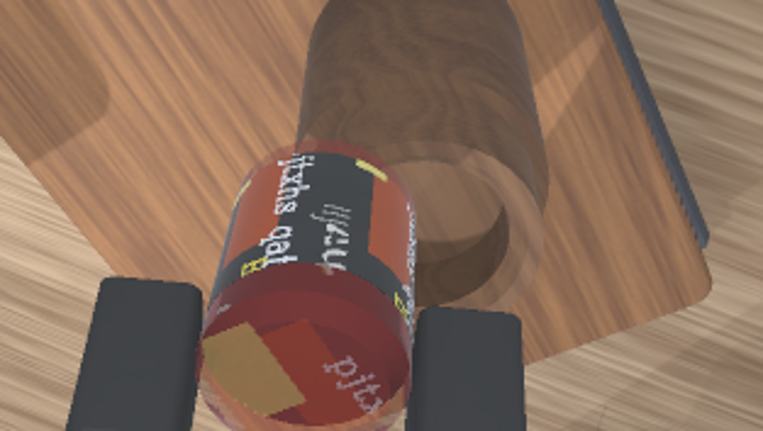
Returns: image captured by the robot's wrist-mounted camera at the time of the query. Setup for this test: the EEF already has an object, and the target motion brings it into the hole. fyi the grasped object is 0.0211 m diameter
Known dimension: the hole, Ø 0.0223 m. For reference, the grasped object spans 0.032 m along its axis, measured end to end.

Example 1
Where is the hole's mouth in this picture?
(420,247)

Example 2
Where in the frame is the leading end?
(325,210)

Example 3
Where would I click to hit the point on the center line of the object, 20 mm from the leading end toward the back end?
(311,315)

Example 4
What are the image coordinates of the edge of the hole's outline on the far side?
(416,316)

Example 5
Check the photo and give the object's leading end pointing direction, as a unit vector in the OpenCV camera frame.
[0.09, -0.63, 0.77]

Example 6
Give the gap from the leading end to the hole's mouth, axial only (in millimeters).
4

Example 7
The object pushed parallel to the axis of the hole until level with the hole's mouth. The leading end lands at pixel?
(327,194)

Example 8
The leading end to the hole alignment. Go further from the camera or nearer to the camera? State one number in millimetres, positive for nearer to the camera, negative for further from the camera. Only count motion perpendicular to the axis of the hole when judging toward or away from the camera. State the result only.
-8

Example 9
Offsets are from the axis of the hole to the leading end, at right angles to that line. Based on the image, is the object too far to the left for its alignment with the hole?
Yes

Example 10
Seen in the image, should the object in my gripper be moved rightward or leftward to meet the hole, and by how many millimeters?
Rightward, 12 mm

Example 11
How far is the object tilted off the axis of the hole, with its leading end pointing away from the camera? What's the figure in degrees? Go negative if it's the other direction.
1

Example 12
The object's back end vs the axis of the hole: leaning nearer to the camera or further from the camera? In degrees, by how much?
1 deg nearer

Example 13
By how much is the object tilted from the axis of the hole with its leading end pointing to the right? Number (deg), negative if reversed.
2

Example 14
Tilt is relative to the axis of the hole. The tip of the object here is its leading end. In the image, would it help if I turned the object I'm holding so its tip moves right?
No
